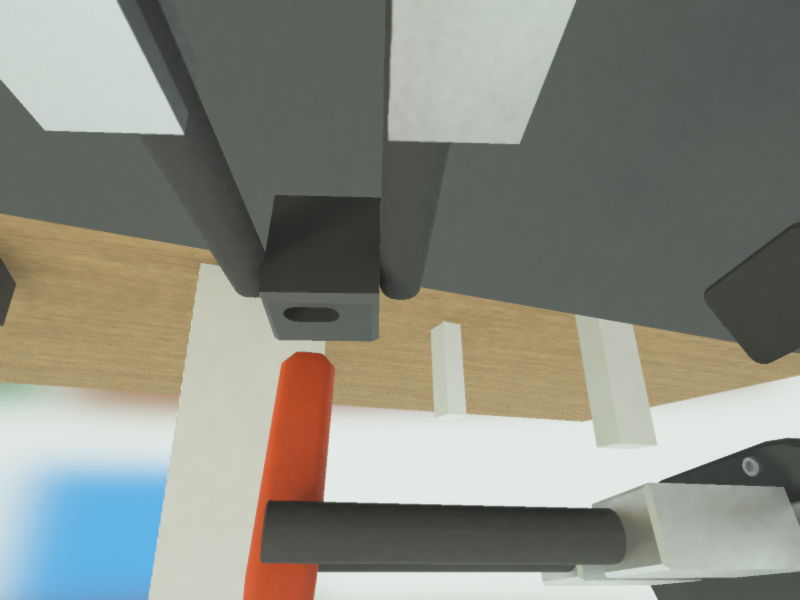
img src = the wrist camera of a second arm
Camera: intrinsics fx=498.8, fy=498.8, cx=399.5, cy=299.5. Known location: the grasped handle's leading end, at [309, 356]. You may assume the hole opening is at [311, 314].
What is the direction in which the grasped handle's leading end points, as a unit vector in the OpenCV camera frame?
[-0.01, -0.77, 0.64]
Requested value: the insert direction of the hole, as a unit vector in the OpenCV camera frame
[-0.01, -0.84, 0.54]
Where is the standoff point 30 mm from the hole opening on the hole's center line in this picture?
[301, 412]
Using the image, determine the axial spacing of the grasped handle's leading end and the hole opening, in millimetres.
10.9 mm
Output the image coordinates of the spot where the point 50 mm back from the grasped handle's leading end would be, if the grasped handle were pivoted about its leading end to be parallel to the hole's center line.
[292, 544]
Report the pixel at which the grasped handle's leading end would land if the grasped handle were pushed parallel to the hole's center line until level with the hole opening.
[312, 324]
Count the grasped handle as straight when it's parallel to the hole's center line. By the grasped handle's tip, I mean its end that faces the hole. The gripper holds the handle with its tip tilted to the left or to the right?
The tip is tilted to the right.
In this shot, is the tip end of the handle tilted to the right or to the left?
It's tilted to the right.
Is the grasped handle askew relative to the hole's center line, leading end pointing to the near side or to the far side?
far side
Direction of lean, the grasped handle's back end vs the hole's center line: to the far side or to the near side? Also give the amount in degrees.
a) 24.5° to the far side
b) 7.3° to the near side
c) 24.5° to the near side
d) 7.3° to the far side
b
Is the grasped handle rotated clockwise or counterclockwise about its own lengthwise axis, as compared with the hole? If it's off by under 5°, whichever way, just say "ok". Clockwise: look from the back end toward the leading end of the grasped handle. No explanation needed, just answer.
clockwise
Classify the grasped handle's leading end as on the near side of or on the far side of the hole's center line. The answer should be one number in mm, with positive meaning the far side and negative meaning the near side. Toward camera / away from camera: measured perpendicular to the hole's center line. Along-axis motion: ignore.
5.6
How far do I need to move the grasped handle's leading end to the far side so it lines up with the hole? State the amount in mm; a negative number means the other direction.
-5.6
